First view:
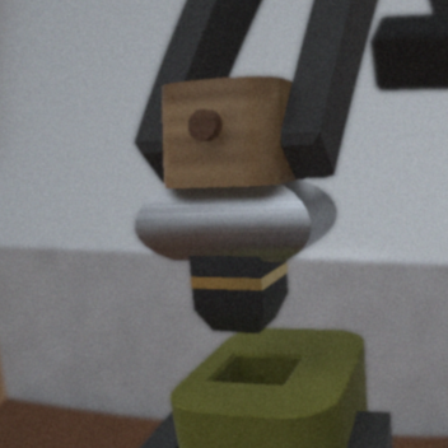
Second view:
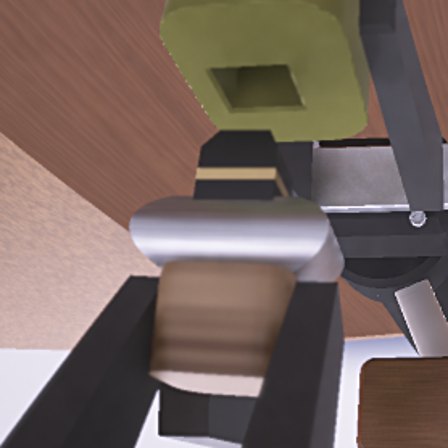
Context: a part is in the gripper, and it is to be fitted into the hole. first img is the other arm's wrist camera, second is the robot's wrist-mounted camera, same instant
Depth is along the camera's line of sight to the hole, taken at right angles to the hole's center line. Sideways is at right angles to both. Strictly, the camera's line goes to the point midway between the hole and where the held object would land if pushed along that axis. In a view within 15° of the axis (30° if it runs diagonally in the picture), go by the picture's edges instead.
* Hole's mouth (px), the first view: [257, 367]
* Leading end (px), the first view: [244, 324]
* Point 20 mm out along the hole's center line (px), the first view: [247, 262]
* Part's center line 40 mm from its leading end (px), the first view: [233, 96]
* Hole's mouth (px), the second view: [257, 90]
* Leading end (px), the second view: [251, 142]
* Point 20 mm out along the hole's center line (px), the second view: [244, 193]
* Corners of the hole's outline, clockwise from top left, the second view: [208, 70], [285, 66], [303, 108], [231, 111]
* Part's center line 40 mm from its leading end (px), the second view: [228, 372]
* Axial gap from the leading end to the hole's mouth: 9.1 mm
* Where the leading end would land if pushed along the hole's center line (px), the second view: [257, 97]
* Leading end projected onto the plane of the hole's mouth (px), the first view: [250, 372]
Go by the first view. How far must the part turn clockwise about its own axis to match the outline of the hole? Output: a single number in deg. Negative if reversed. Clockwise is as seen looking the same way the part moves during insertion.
-3
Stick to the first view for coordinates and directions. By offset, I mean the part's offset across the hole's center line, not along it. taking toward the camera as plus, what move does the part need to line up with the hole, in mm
-1.9 mm
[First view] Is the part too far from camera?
No
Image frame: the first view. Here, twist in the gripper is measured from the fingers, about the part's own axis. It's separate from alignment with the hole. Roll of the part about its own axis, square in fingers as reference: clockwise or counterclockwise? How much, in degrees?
0°
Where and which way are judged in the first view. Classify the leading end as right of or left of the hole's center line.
Left
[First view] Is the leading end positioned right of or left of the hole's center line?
Left
